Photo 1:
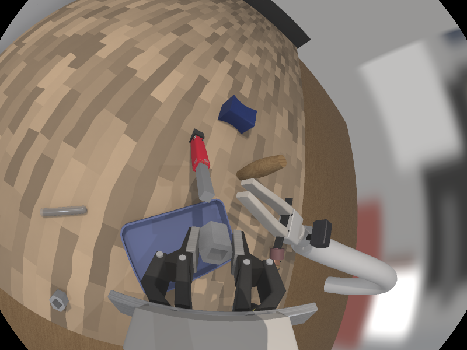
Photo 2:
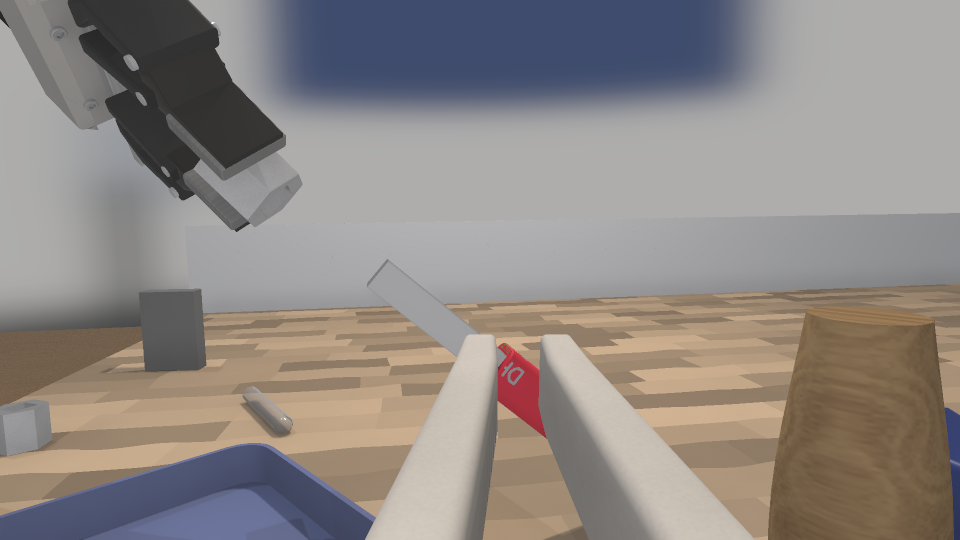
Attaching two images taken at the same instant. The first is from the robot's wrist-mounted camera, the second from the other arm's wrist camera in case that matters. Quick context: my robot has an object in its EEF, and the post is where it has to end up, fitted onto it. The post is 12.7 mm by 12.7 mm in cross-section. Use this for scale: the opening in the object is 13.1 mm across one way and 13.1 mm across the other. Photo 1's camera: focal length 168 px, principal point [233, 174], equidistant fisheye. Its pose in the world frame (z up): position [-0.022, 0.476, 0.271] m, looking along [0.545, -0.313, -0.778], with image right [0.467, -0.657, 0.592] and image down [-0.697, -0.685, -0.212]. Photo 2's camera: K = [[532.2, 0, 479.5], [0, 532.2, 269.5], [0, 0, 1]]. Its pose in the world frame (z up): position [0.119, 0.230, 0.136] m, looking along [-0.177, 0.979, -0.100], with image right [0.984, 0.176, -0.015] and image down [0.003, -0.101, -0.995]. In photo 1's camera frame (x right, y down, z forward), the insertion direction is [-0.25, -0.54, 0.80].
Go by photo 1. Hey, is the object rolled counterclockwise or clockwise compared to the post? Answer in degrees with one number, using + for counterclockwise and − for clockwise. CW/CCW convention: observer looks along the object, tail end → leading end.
9
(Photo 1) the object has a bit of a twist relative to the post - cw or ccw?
ccw
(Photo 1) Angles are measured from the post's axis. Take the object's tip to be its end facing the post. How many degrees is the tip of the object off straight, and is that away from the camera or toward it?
9°, away from the camera
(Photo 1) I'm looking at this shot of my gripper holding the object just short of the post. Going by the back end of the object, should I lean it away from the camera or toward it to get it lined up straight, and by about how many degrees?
Away from the camera, 9°
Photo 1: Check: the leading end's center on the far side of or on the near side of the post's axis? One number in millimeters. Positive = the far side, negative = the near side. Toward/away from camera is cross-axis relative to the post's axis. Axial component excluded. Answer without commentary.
2.5
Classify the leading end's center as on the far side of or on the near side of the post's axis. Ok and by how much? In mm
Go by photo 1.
2.5 mm to the far side
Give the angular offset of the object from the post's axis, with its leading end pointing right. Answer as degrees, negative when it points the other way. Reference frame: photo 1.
3
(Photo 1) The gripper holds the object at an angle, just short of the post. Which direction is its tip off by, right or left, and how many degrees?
Right, 3 degrees
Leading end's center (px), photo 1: [213, 232]
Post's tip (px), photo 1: [207, 197]
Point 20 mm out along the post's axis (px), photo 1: [209, 210]
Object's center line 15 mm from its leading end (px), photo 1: [215, 245]
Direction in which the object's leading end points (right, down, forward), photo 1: [-0.18, -0.42, 0.89]
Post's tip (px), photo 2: [377, 272]
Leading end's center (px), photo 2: [276, 201]
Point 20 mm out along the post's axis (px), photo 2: [335, 239]
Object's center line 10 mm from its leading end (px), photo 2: [256, 182]
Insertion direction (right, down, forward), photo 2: [0.75, 0.63, 0.22]
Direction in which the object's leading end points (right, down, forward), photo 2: [0.71, 0.70, 0.07]
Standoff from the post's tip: 44.9 mm
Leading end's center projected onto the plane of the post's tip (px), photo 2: [373, 277]
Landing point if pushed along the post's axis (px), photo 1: [206, 198]
